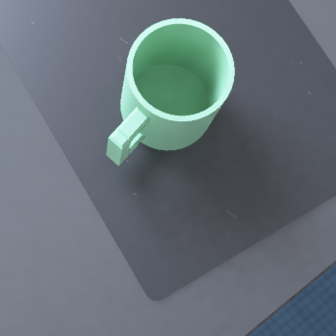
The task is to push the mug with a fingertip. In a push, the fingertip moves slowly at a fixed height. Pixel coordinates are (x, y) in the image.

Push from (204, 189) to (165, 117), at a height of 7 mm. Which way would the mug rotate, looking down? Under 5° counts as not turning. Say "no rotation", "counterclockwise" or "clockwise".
no rotation
